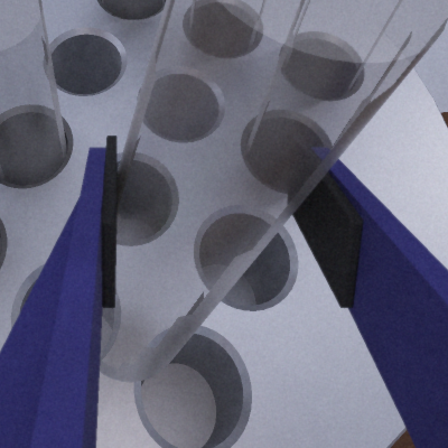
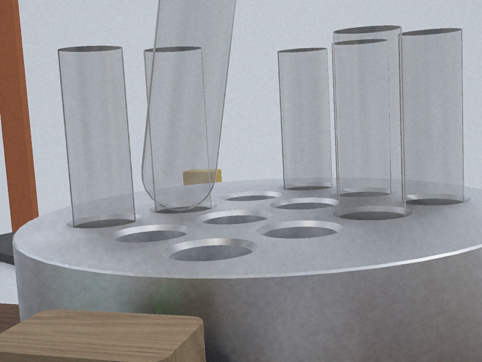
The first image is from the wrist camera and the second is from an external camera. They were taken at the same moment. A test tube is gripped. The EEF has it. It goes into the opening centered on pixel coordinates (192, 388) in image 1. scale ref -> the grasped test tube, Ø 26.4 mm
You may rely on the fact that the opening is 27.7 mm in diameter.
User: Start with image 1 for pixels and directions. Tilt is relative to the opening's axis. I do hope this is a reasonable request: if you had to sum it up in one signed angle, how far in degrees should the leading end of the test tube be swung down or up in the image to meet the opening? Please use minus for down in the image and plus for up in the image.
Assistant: +5°
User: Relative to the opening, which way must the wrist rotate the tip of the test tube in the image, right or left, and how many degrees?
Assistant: Right, 8 degrees
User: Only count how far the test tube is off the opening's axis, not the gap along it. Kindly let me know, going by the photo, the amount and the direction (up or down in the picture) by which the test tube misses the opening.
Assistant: Up, 10.9 mm
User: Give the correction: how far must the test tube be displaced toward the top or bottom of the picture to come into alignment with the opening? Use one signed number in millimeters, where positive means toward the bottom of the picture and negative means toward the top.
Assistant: +10.9 mm
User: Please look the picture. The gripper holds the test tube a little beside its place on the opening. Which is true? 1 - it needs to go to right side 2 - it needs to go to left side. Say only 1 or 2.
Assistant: 1
